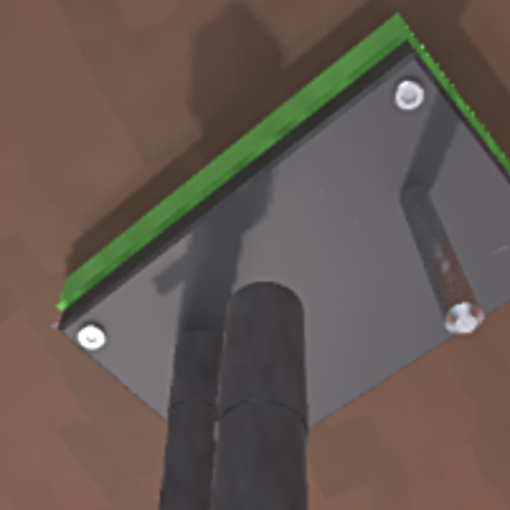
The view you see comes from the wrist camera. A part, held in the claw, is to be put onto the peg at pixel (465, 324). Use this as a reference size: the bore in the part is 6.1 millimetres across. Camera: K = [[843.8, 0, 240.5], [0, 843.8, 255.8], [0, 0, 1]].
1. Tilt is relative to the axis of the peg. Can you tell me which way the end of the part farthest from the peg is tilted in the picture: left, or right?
Left
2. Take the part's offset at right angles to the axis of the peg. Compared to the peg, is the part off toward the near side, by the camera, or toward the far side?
Toward the near side, 16.7 mm.
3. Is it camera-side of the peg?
Yes.
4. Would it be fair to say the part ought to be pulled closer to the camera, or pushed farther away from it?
pushed
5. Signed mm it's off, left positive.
27.3 mm
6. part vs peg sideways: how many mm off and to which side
27.3 mm, left
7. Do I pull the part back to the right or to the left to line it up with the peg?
right
